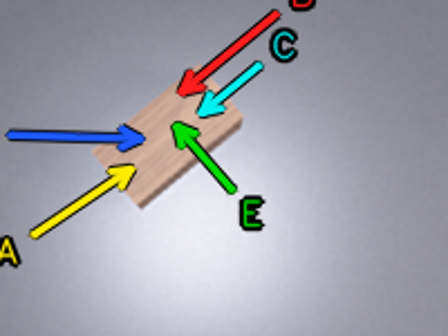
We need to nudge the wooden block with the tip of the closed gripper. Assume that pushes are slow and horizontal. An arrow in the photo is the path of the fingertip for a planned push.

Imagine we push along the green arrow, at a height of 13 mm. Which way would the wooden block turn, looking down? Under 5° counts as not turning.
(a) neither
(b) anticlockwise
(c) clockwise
b
